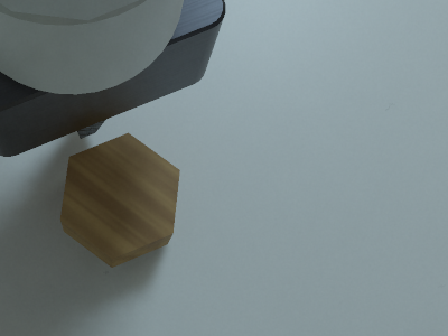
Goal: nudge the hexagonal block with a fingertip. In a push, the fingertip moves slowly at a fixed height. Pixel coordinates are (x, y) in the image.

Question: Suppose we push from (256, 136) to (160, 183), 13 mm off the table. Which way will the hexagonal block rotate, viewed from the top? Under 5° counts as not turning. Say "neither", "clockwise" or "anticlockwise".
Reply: neither

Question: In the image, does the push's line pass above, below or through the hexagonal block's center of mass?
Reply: Through it

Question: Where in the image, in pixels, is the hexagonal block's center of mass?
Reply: (119, 202)
